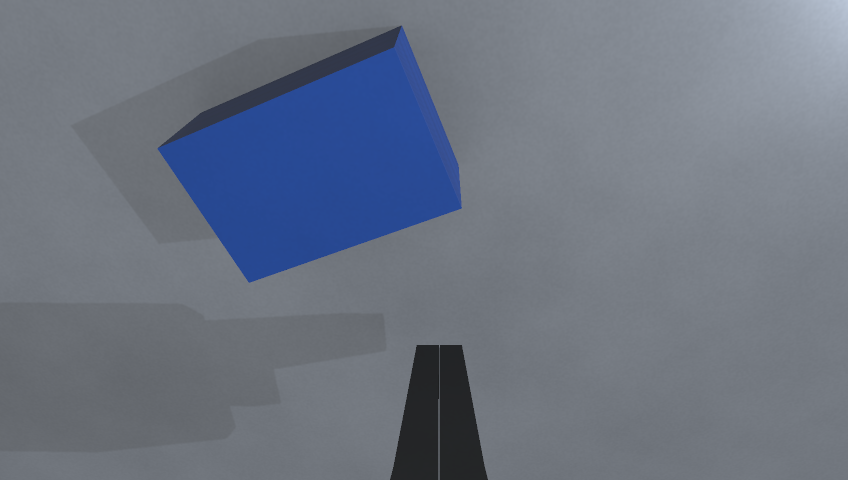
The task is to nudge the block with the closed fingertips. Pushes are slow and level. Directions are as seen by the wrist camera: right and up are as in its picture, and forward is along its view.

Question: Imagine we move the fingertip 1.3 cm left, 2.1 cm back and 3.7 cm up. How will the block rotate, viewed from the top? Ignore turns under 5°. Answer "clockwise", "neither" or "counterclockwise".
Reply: counterclockwise
